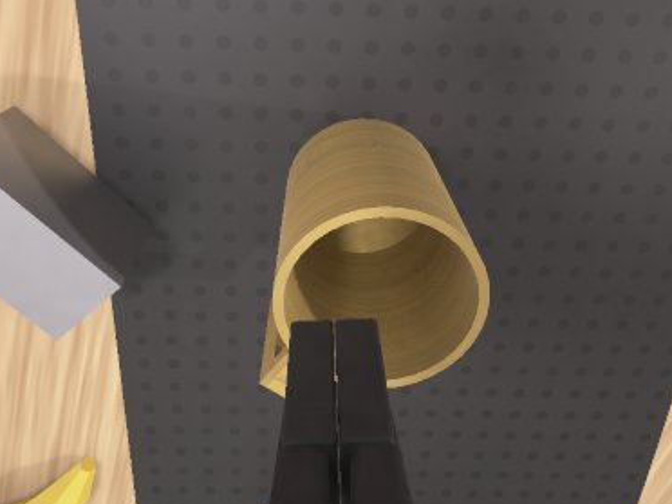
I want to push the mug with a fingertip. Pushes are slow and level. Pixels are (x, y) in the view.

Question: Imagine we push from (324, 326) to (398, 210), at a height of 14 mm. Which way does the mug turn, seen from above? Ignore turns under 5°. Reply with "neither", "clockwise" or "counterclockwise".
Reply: counterclockwise
